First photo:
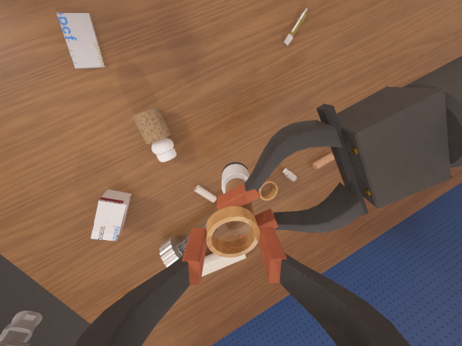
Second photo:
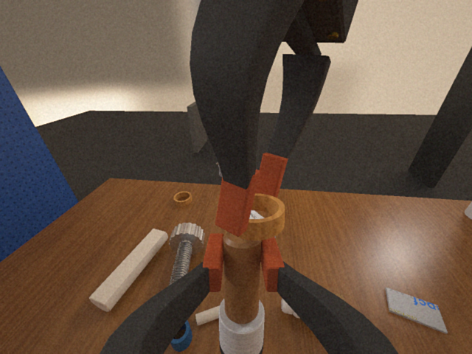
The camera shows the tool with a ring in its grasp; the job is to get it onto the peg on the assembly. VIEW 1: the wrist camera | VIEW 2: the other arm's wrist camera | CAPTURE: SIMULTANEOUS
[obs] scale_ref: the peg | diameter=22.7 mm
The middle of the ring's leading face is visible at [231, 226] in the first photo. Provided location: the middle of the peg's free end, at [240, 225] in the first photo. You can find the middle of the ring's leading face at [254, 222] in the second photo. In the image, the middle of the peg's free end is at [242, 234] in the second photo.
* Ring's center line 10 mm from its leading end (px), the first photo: [233, 237]
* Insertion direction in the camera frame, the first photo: [-0.03, -0.44, 0.90]
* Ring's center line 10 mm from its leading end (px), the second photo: [254, 207]
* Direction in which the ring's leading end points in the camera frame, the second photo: [0.05, 0.94, 0.34]
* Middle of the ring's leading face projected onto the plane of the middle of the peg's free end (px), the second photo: [254, 230]
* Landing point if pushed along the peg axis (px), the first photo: [231, 221]
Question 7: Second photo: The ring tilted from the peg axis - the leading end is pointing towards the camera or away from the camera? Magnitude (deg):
5° away
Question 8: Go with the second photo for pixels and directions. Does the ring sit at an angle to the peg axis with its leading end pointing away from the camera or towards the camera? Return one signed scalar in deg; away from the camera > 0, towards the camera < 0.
5
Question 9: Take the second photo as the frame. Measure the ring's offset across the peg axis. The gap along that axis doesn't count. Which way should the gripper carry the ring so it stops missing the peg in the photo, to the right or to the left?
It should carry it to the left.
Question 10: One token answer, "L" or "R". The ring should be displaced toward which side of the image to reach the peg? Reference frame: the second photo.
L
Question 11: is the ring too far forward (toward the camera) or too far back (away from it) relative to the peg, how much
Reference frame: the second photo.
too far back, 4.5 mm
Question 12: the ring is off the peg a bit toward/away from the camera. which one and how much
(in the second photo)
away, 4.5 mm
